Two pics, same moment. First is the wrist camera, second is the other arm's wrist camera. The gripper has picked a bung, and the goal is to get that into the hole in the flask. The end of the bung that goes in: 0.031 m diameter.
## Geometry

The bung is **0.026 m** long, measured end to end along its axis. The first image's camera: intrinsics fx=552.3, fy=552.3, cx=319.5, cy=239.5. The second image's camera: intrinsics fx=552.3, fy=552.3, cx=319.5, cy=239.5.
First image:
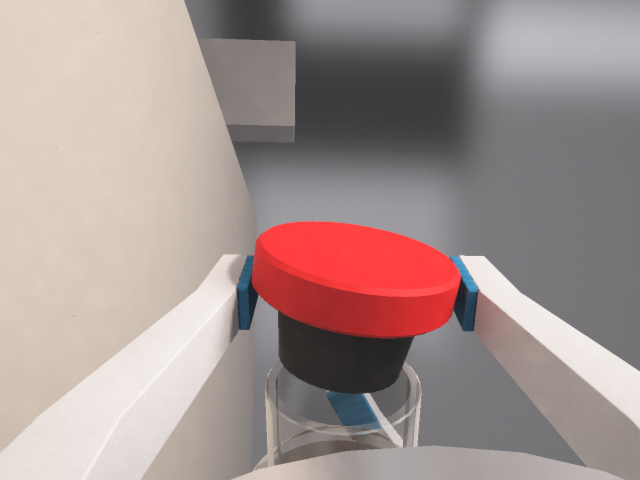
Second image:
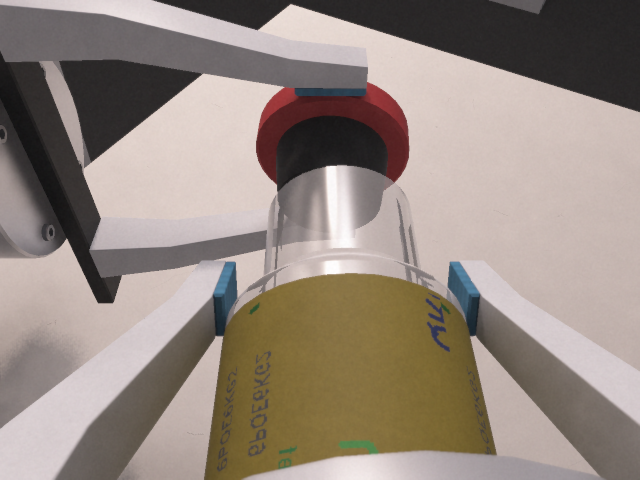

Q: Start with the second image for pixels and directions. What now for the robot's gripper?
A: Swing the bung's rear end 4° left and 8° away from the camera, pivoting on its leading end. Shift the bung 2.6 mm right and 0.9 mm toward the camera. Then slide it straight in.
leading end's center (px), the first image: (339, 358)
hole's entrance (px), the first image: (342, 381)
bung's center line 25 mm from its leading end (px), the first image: (357, 254)
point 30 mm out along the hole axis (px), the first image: (345, 263)
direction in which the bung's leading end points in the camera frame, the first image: [-0.15, 0.95, 0.29]
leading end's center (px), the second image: (329, 202)
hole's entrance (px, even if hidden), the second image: (339, 220)
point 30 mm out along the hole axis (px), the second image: (336, 147)
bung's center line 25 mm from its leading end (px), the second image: (333, 135)
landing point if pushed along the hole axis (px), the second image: (329, 223)
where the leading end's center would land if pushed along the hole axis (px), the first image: (338, 387)
